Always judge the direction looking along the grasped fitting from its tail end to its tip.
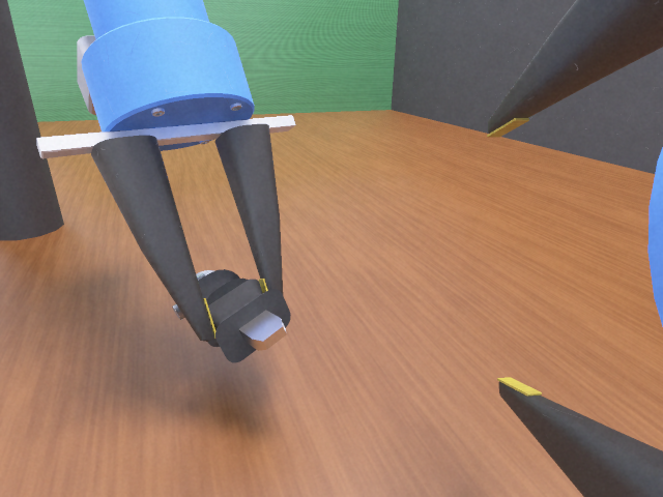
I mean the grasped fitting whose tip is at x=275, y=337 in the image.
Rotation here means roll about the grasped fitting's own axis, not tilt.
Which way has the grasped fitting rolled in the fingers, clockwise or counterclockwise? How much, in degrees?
16° clockwise

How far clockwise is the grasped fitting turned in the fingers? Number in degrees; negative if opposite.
16
